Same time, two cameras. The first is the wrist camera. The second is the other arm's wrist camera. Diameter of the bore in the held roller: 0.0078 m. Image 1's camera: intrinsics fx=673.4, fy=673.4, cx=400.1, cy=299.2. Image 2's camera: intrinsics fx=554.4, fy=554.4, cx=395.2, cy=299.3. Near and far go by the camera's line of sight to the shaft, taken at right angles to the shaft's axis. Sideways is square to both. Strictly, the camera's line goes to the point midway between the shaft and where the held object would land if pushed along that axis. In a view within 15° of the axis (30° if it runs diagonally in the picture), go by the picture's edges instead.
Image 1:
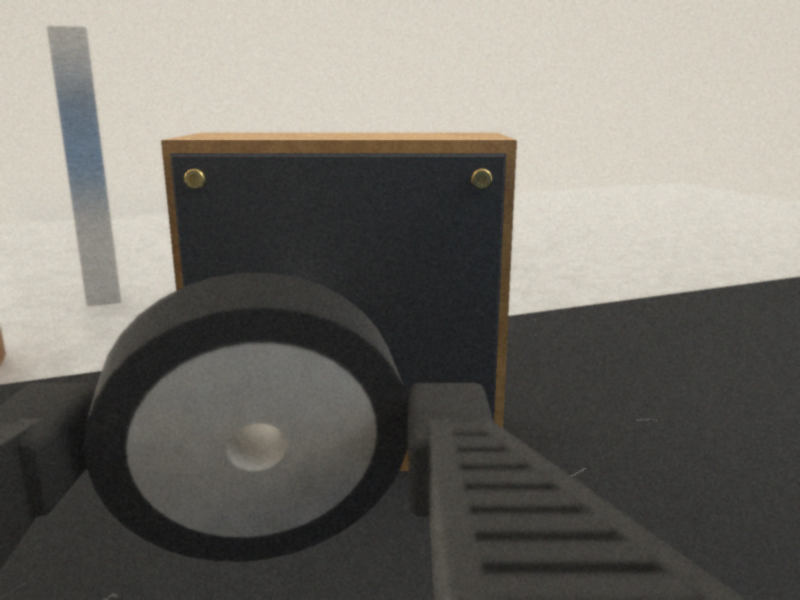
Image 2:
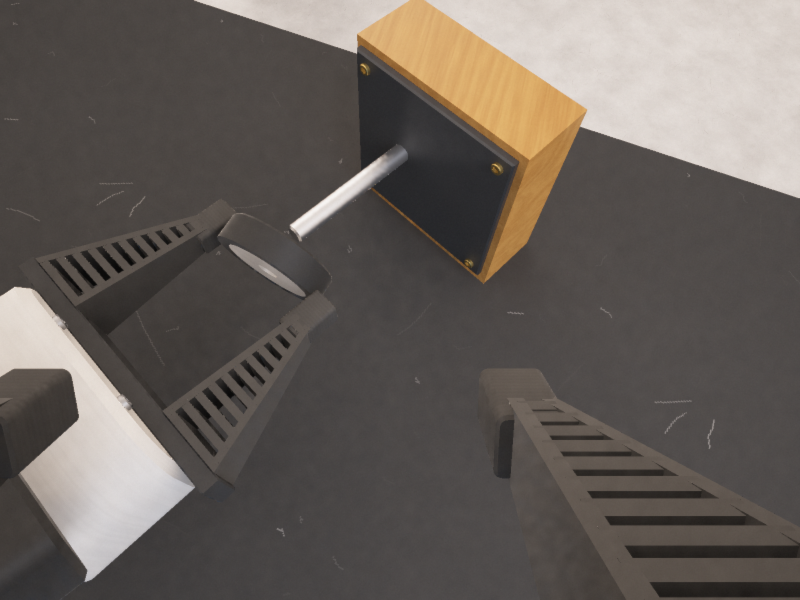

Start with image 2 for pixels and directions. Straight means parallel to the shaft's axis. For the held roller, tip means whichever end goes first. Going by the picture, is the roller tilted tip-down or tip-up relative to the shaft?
tip-up
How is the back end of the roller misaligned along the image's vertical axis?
Tilted down
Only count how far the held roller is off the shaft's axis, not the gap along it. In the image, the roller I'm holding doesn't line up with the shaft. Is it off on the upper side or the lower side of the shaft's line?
lower
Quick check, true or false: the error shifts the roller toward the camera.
True
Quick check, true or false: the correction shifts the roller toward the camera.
False
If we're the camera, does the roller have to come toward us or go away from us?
away from us
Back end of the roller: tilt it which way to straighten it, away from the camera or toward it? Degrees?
Toward the camera, 3.0°
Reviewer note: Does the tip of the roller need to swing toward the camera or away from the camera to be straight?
The tip needs to swing 3.0° away from the camera.
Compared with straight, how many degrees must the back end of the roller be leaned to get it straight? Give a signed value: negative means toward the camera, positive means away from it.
-3.0°
